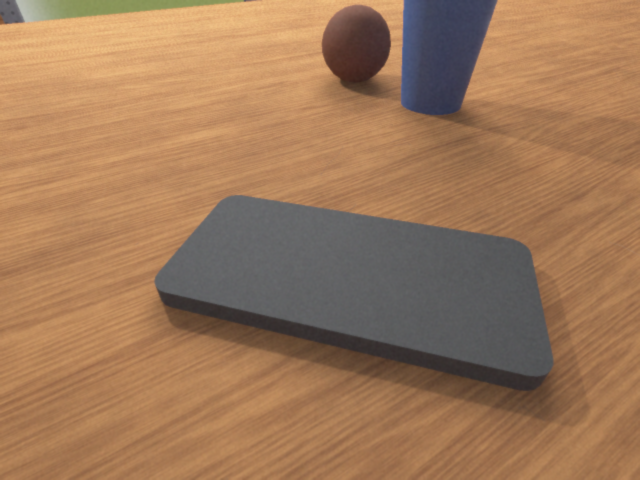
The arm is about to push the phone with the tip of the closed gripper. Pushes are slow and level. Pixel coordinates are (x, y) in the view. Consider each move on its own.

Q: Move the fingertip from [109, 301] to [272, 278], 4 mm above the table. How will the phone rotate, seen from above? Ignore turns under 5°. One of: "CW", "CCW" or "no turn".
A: no turn

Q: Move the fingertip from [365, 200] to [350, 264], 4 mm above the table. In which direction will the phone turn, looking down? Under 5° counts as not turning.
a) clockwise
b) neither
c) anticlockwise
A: b

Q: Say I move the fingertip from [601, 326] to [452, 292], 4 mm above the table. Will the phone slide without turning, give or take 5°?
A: Yes.

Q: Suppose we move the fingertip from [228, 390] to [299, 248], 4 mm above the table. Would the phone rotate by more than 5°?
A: Yes.

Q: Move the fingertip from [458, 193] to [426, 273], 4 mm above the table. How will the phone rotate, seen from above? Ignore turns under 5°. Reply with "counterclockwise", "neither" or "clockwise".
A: clockwise

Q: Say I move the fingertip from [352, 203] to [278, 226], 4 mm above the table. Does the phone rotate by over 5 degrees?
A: Yes

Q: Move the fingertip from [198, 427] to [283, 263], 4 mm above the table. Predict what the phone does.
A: It slides, and turns clockwise by about 25° (seen from above).

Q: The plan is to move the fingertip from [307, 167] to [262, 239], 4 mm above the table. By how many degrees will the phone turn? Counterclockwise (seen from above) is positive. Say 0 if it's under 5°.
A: 20

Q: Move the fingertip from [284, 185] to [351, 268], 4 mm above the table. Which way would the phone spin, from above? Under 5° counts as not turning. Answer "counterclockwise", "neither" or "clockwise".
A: counterclockwise

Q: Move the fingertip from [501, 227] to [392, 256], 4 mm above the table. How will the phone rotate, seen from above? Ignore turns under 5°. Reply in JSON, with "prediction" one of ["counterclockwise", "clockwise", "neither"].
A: {"prediction": "clockwise"}
